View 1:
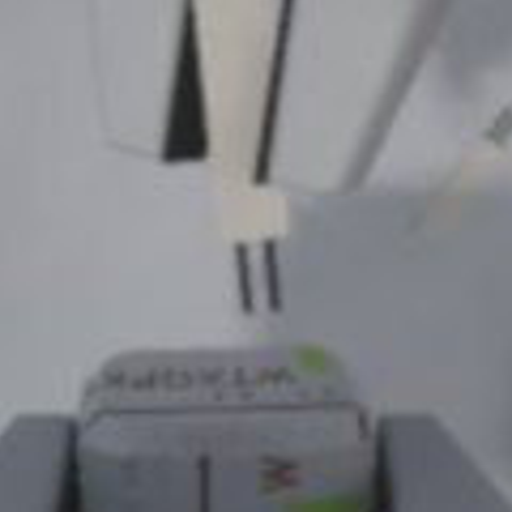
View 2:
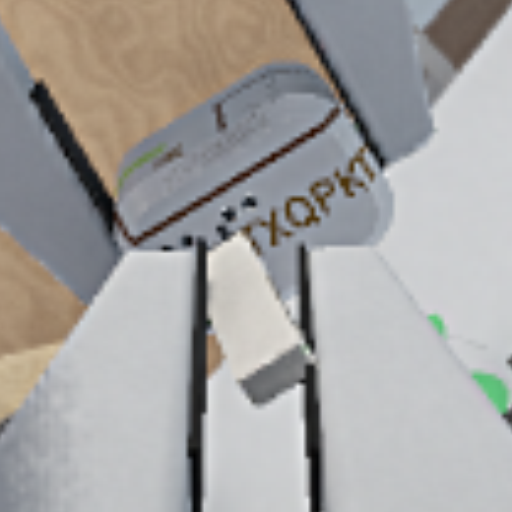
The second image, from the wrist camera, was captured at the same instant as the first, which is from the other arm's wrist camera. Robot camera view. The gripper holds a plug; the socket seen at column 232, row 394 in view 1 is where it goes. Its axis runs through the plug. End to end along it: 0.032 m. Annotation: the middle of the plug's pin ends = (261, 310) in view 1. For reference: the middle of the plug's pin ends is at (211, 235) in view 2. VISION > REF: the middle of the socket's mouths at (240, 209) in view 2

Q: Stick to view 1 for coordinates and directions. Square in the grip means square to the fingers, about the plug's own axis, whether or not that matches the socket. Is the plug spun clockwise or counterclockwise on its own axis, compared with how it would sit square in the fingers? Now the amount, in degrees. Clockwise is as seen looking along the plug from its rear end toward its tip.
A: Can't tell exactly from this view: somewhere between 1° clockwise and 37° counterclockwise. A closer look or another angle would help.
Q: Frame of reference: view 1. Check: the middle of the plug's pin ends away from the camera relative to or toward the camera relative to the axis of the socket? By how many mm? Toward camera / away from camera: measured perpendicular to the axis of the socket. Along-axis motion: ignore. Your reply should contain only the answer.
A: Toward, 2.8 mm
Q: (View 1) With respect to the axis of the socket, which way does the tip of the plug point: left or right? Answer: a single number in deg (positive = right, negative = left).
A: 6
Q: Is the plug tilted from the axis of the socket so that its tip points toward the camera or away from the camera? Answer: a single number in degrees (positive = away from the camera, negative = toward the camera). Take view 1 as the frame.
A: -2
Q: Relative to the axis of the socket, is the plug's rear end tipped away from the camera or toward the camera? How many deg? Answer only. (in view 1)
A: Away, 2°
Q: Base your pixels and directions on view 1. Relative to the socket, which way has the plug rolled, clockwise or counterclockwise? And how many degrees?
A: Can't tell exactly from this view: somewhere between 31° clockwise and 7° counterclockwise. I'd look again from closer, or from another side.
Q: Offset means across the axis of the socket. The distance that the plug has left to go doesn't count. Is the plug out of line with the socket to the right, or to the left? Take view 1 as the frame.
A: right
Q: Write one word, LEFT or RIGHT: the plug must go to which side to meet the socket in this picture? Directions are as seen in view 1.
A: LEFT
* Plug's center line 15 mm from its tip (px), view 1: (245, 152)
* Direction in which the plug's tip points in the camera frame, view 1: [0.10, 0.98, 0.19]
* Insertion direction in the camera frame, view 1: [0.01, 0.97, 0.22]
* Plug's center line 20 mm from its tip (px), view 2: (250, 315)
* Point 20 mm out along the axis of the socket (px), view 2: (258, 284)
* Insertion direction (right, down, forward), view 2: [-0.09, -0.15, 0.98]
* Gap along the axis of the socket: 10.0 mm
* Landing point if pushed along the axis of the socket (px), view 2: (205, 200)
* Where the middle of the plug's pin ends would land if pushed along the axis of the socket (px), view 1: (261, 407)
